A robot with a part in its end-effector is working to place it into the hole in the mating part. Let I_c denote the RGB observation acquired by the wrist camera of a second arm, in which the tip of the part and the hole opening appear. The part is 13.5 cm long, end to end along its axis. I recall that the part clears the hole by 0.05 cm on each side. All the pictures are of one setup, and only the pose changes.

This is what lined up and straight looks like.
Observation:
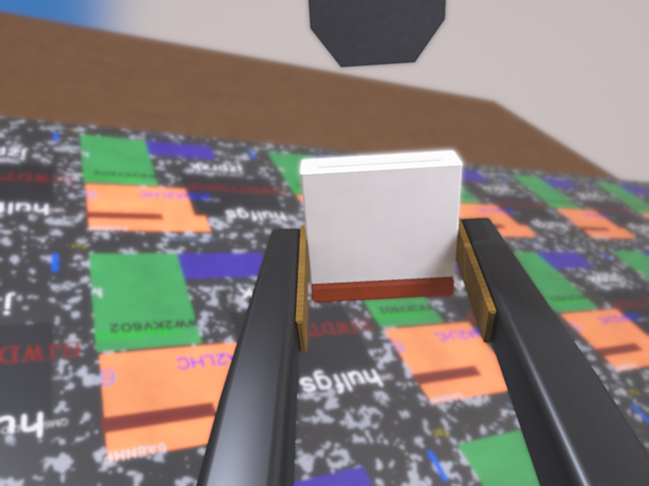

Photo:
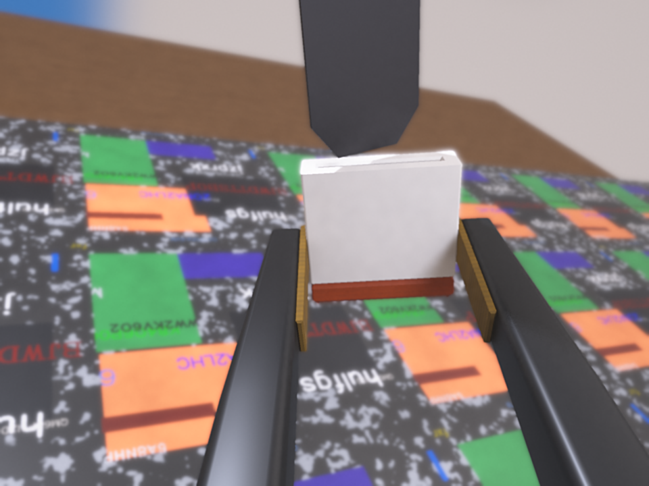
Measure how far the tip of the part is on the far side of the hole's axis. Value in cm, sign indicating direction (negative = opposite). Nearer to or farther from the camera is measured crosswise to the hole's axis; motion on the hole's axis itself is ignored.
+0.17
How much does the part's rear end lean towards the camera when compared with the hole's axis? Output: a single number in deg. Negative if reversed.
+1
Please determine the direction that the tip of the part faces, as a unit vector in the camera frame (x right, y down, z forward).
[0.08, 0.87, 0.49]
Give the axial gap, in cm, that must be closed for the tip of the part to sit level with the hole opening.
0.22 cm

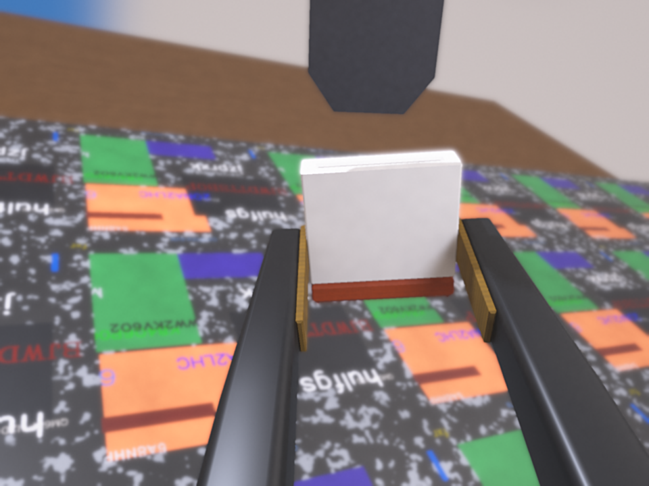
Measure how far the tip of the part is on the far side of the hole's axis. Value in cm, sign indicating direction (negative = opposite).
+0.07
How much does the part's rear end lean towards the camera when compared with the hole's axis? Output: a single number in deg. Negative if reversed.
-4
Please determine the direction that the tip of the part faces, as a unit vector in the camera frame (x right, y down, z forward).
[-0.04, 0.91, 0.41]
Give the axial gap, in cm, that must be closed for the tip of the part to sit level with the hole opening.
1.11 cm

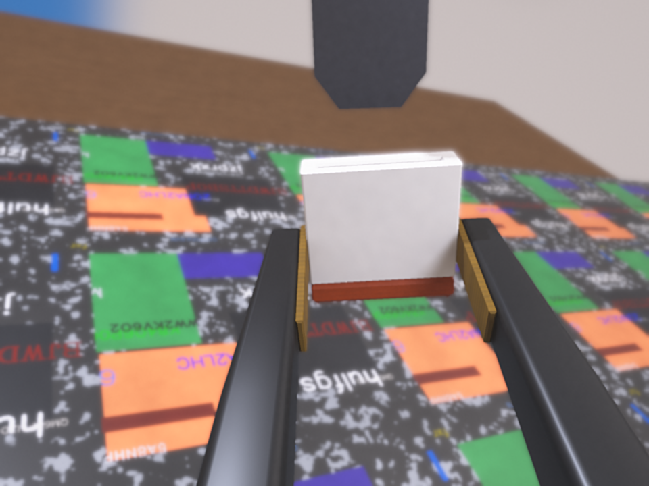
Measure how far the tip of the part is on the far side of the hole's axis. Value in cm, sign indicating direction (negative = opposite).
+1.57
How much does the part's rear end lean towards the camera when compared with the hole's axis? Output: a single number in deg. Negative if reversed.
-8
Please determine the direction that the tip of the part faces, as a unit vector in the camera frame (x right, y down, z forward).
[0.03, 0.94, 0.35]
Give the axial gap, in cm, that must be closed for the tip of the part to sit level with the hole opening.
0.85 cm

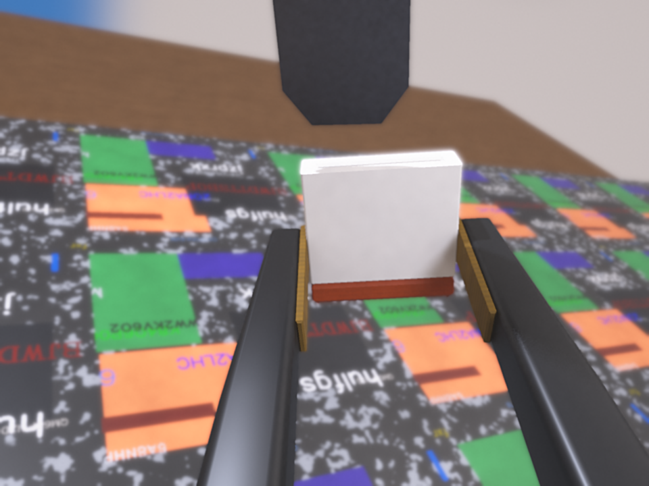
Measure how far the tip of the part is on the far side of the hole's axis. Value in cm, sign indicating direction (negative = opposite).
+0.01
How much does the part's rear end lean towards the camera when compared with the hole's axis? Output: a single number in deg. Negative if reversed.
+3
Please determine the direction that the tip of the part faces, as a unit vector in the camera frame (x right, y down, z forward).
[0.07, 0.85, 0.52]
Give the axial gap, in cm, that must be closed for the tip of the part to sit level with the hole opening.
0.90 cm
